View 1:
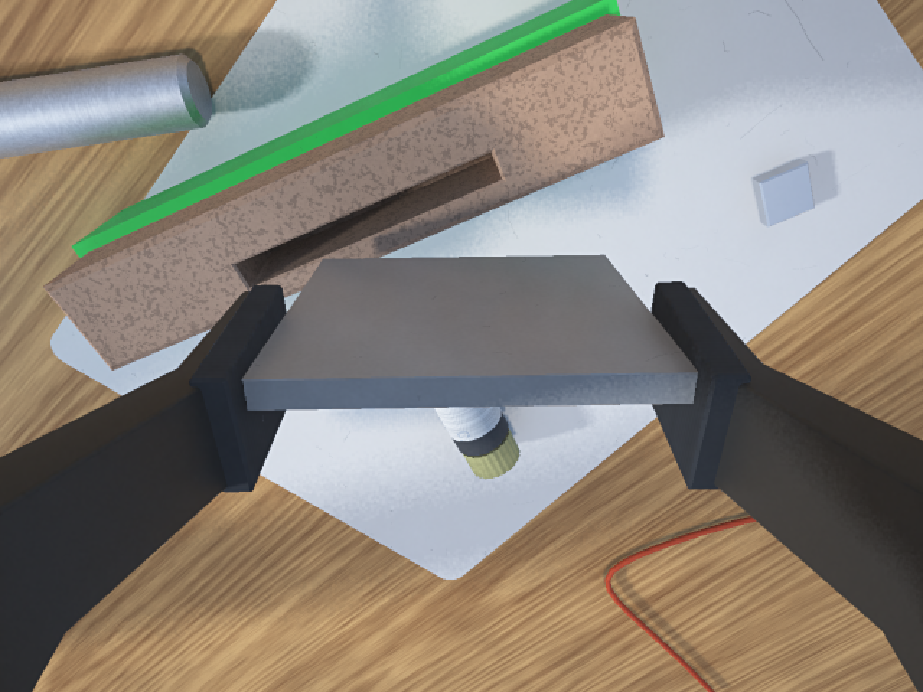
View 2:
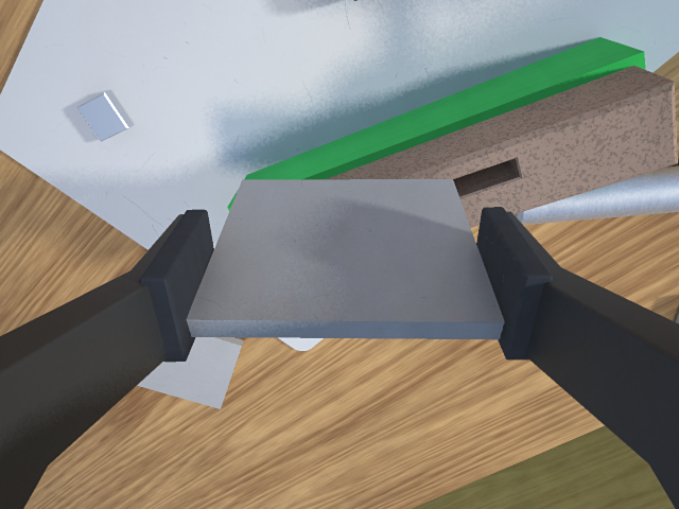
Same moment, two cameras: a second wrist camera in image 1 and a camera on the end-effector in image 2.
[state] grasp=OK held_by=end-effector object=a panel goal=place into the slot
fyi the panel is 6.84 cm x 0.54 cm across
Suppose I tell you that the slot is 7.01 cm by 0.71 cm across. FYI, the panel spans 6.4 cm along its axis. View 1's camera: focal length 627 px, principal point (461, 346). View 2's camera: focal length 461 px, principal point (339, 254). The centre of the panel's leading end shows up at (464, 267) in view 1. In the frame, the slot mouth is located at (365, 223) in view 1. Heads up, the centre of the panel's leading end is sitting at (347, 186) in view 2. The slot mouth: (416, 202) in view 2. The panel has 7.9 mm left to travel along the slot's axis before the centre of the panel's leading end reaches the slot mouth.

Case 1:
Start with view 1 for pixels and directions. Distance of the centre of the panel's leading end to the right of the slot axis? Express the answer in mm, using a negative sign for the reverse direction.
+24
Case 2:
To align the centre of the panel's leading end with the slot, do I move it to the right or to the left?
Left
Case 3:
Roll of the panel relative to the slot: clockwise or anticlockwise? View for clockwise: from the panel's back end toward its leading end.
Clockwise
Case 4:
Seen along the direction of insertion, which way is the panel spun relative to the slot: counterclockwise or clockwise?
It's spun clockwise.
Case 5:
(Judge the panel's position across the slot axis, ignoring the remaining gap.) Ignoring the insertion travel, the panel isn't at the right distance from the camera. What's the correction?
Bring it closer to the camera.
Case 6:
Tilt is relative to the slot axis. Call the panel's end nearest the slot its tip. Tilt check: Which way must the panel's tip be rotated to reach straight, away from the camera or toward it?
The tip must be rotated 4.7° toward the camera.
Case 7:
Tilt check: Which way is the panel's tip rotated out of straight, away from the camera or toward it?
The tip is rotated 4.7° away from the camera.
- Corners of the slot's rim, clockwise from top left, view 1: (234, 265), (492, 152), (502, 179), (249, 288)
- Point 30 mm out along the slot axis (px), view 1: (353, 269)
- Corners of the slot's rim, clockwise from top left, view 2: (321, 225), (515, 158), (520, 177), (328, 240)
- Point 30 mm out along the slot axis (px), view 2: (423, 247)
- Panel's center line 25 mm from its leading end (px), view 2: (346, 229)
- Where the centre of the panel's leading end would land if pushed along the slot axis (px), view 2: (348, 177)
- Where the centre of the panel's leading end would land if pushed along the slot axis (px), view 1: (462, 255)
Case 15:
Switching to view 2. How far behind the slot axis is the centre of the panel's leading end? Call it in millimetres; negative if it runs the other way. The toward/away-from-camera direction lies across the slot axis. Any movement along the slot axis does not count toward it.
-11
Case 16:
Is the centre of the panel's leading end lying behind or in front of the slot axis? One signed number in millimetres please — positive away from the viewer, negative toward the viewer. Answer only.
-11
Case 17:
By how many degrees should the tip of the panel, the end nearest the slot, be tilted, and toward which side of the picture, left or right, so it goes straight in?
2.0° to the right
